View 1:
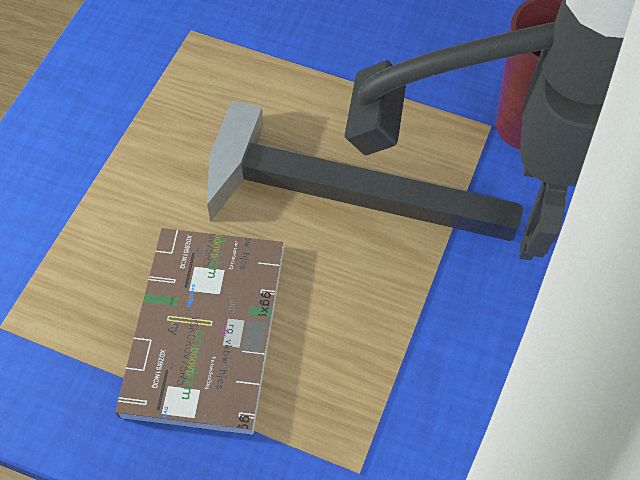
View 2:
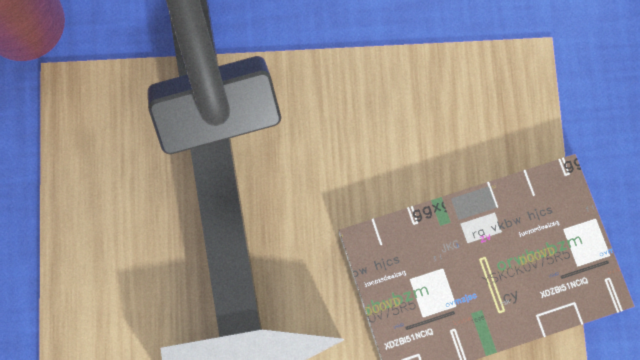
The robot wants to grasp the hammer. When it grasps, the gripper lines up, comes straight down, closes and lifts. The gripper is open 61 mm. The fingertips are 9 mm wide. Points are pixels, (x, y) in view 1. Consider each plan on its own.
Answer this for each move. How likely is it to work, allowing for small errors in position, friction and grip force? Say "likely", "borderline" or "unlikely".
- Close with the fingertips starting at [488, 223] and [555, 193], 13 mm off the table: unlikely
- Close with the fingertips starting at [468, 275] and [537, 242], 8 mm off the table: unlikely
